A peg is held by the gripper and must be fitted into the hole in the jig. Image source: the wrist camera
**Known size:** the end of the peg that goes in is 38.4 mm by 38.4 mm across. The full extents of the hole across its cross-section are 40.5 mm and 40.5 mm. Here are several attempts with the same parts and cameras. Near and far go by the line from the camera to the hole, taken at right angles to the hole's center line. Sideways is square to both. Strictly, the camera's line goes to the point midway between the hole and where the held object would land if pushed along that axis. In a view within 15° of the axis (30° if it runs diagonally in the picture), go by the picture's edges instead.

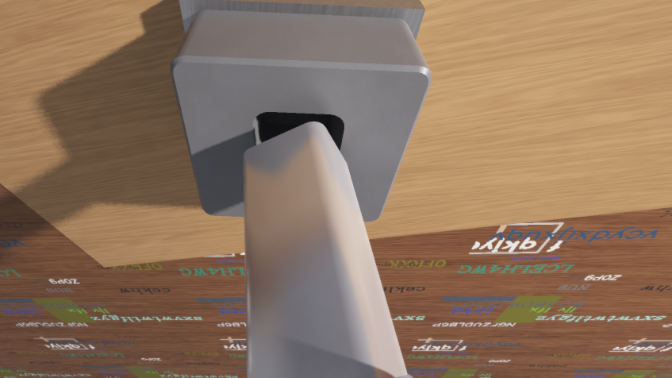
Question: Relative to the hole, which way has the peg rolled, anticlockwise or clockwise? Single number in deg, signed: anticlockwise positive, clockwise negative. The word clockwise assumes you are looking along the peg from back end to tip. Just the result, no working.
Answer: 28.9

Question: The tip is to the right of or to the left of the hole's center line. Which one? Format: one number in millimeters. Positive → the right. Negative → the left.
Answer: 0.0
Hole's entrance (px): (297, 147)

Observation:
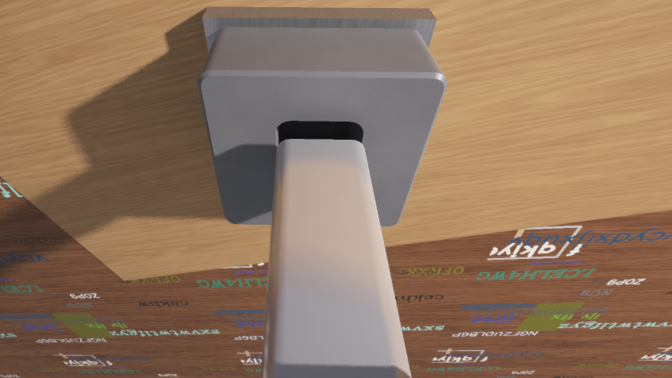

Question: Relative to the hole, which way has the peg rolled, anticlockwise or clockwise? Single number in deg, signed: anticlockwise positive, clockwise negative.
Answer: 0.0

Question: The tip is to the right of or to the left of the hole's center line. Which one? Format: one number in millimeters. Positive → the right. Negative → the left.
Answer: 0.0
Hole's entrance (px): (317, 154)

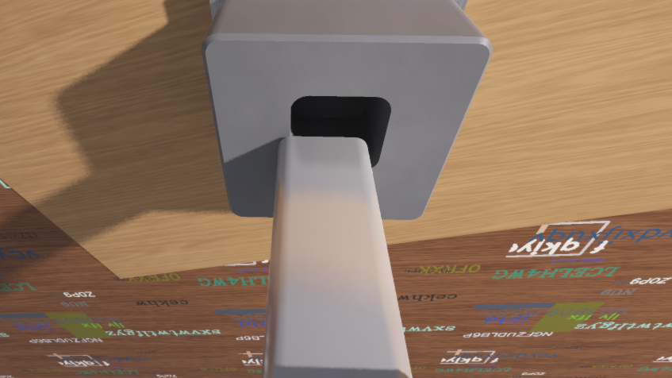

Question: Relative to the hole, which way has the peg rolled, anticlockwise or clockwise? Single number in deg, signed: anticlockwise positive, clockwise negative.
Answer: 0.2

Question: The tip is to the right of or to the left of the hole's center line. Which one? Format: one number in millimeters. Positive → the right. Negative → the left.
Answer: -8.5
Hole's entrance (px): (337, 136)

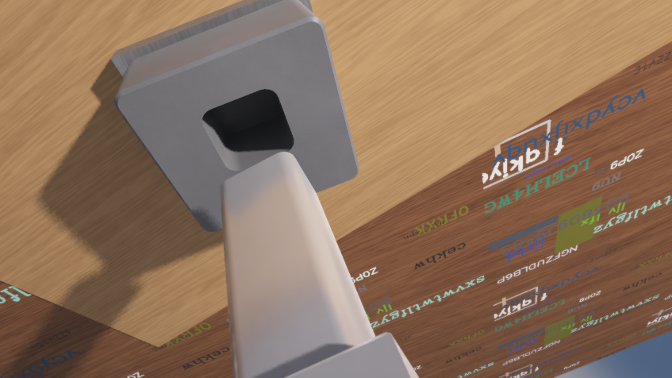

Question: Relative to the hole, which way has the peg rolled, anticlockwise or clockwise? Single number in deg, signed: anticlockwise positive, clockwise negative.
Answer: 7.9

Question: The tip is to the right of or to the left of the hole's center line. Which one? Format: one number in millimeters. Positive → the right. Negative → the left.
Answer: 2.7
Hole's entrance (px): (250, 132)

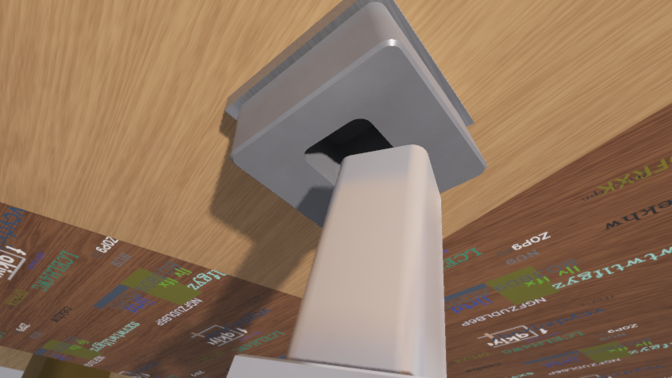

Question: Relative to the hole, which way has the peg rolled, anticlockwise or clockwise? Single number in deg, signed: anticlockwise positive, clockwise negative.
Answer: -15.2

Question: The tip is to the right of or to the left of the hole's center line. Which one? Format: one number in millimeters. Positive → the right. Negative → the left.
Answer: 15.6
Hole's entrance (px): (352, 157)

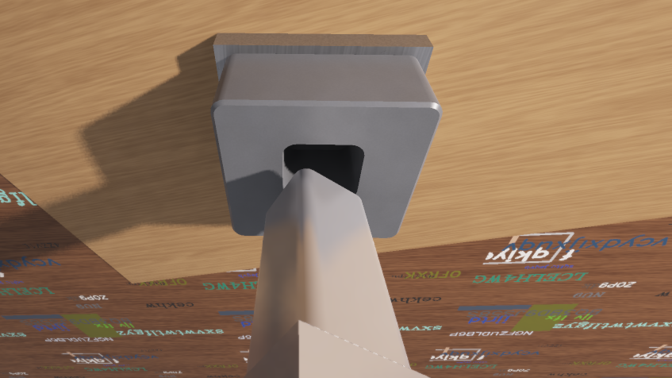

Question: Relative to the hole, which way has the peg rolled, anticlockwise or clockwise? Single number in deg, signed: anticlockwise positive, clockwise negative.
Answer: -31.8

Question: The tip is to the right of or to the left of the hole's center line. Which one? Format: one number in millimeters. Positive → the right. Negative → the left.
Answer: -5.1
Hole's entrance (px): (321, 174)

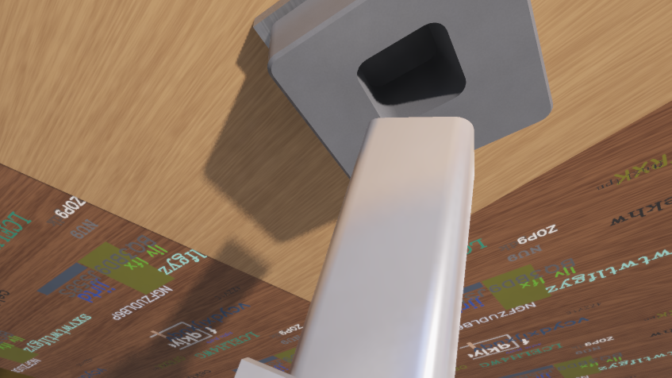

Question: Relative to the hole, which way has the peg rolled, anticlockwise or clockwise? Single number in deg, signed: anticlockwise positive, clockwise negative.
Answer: -13.5

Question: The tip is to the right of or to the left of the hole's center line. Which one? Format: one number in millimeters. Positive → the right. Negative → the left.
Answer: -10.1
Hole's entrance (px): (412, 79)
